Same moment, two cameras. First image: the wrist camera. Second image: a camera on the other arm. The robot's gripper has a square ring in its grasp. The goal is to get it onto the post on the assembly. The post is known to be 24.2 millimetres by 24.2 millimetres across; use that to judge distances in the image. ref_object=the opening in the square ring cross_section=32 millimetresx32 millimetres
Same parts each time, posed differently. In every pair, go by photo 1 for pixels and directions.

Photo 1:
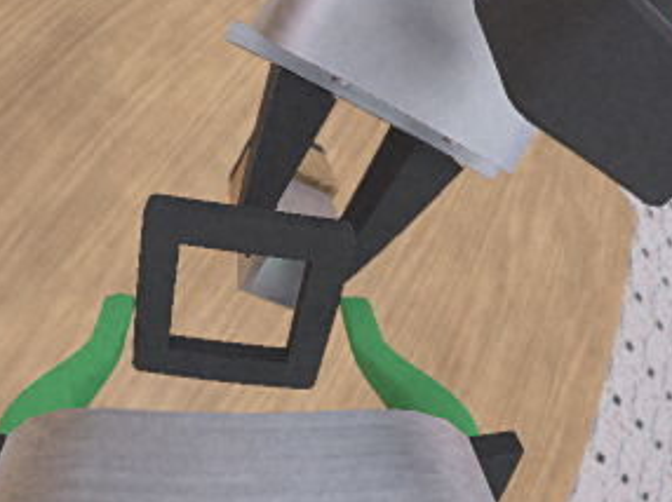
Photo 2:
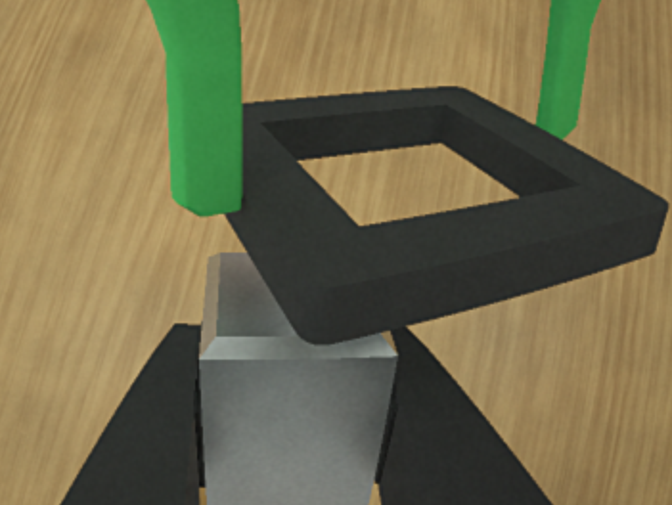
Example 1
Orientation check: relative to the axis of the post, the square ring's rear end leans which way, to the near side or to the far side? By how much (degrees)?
near side, 1 deg

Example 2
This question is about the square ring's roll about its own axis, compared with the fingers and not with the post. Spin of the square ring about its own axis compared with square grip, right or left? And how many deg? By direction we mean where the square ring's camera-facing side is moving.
right, 8 deg
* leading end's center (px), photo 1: (236, 294)

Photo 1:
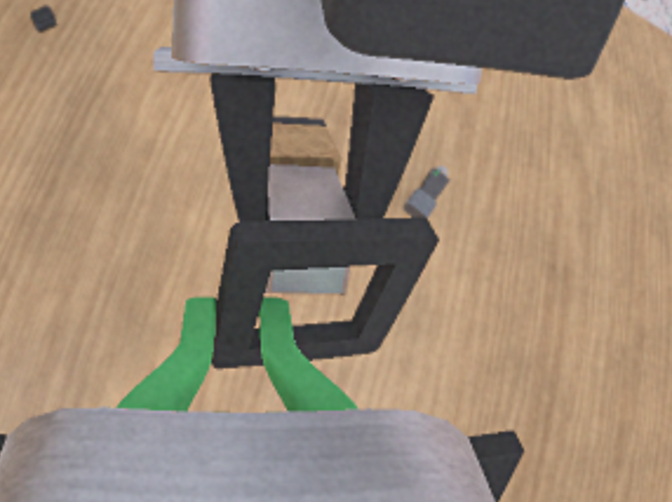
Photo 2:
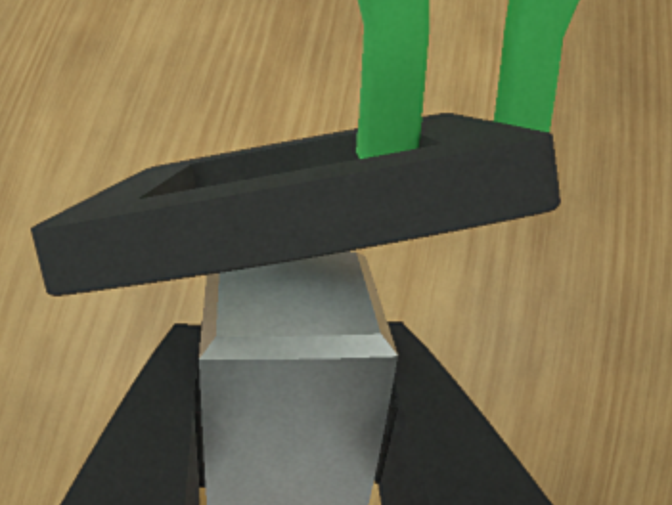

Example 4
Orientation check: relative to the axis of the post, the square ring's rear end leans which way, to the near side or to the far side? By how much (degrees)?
far side, 19 deg

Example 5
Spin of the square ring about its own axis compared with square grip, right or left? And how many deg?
right, 8 deg
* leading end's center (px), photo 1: (313, 288)
